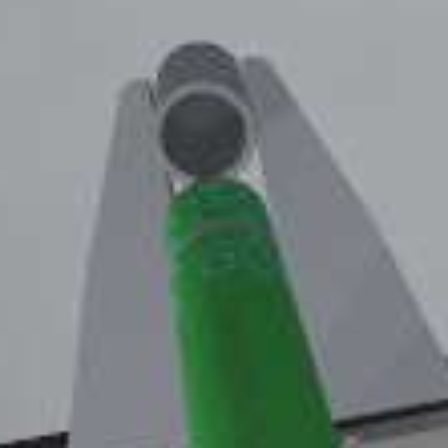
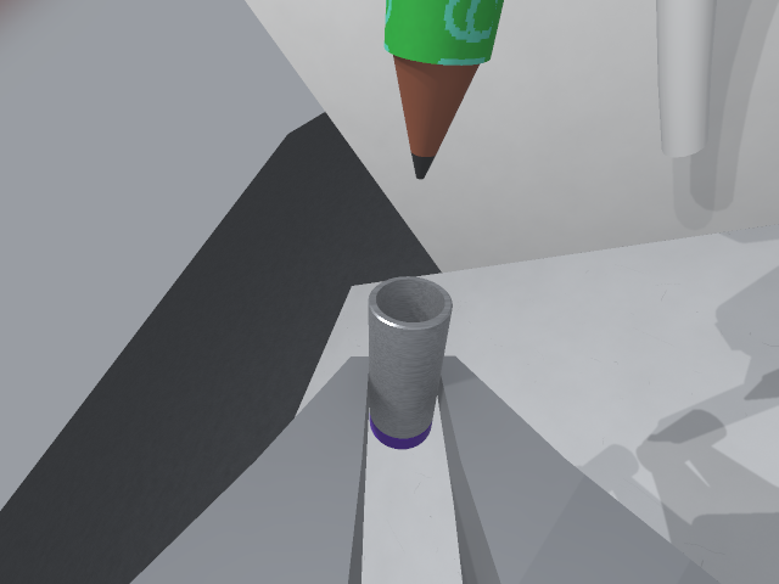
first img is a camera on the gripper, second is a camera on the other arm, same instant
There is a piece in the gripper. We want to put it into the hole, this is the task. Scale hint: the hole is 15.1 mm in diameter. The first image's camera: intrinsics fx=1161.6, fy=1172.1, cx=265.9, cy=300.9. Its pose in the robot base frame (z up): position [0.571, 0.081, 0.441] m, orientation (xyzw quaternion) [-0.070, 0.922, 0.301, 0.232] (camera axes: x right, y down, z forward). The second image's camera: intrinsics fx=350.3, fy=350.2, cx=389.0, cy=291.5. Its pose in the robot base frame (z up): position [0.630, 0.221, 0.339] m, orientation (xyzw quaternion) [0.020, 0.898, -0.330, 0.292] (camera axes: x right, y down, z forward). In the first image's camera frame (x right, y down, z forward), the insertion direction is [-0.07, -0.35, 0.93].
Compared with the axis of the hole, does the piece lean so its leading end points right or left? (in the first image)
Left
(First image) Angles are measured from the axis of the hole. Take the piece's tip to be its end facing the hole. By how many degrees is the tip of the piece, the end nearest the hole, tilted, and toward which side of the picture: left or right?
4° to the left
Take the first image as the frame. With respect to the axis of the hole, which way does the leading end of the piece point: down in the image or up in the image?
Up
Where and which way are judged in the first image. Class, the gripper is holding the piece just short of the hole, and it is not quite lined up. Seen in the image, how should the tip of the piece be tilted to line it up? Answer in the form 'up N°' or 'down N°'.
down 8°
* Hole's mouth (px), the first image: (203, 135)
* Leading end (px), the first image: (205, 174)
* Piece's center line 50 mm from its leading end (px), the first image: (242, 343)
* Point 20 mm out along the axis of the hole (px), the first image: (205, 163)
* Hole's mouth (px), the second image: (410, 299)
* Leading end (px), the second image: (420, 177)
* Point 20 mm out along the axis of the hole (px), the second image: (417, 214)
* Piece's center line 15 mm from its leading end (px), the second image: (433, 78)
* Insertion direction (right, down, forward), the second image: [-0.03, 0.80, 0.60]
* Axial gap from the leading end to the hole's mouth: 0.0268 m
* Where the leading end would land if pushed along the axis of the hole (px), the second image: (410, 299)
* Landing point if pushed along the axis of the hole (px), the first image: (203, 135)
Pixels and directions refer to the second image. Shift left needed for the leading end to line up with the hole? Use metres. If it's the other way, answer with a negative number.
0.0000
